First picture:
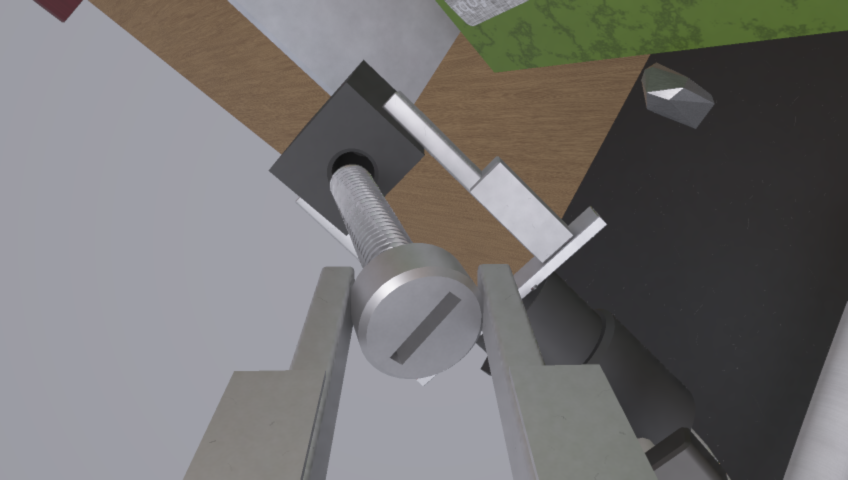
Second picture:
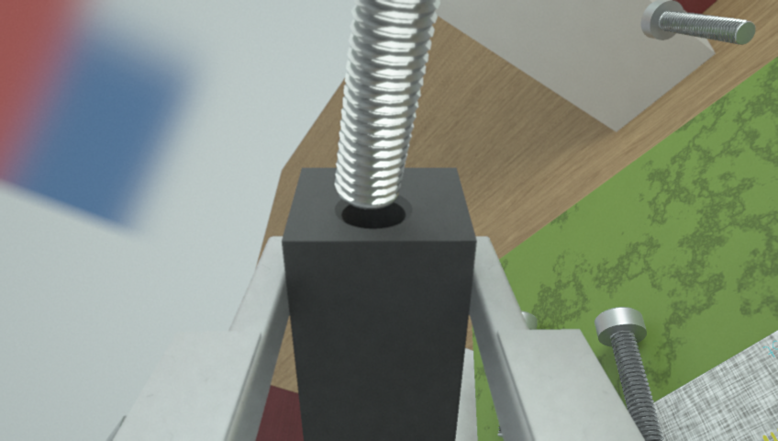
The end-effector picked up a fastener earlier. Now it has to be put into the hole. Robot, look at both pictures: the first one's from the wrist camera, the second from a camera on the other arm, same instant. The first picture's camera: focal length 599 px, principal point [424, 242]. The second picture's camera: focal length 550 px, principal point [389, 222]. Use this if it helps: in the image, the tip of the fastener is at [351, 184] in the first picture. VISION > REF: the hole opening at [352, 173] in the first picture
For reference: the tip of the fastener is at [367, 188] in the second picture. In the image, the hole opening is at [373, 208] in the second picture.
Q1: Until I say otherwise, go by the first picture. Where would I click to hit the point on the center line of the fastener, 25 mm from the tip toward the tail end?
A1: [361, 204]
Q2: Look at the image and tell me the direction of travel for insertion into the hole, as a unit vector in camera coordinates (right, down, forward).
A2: [-0.02, -0.38, 0.92]
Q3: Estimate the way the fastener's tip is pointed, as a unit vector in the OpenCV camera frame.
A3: [-0.28, -0.42, 0.86]
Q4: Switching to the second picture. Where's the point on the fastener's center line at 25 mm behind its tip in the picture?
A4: [377, 119]
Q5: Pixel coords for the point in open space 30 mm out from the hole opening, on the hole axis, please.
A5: [372, 116]
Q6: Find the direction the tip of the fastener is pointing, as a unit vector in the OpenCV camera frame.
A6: [-0.15, 0.70, 0.69]
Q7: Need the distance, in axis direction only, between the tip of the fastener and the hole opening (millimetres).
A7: 8.0
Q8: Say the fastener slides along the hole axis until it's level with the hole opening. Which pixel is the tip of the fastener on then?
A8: [367, 211]
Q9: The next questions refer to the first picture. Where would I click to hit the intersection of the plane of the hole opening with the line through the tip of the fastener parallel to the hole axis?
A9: [352, 179]
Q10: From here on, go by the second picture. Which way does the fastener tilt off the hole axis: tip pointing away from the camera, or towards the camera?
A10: Away
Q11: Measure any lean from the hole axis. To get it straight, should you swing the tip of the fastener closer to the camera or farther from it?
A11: closer
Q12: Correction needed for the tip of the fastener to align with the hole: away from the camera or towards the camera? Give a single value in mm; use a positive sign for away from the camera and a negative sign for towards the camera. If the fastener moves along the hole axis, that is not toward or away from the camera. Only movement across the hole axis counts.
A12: 1.7
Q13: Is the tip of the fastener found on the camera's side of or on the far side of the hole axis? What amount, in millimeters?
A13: 1.7 mm to the camera's side
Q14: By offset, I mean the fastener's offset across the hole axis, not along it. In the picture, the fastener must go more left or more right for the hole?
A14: More right
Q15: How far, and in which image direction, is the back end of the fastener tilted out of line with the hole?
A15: 7° to the right
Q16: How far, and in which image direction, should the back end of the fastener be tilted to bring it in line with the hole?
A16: 7° to the left
